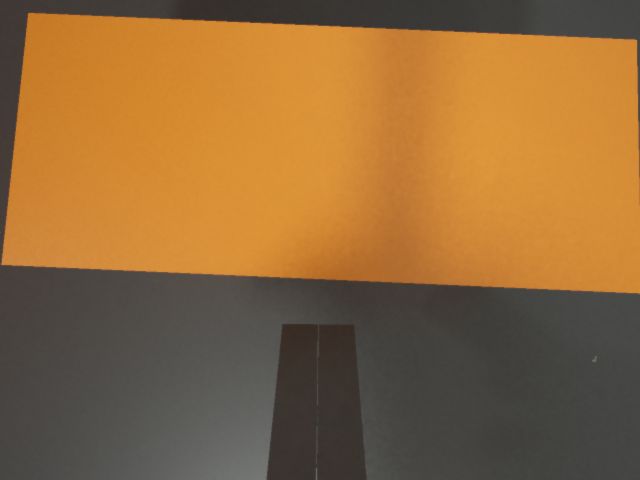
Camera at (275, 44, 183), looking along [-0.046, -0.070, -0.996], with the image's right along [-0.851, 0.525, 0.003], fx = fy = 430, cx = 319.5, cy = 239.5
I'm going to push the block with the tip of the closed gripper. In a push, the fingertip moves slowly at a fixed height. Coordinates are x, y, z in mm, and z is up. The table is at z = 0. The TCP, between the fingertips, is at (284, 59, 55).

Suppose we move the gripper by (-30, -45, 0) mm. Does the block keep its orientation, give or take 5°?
Yes
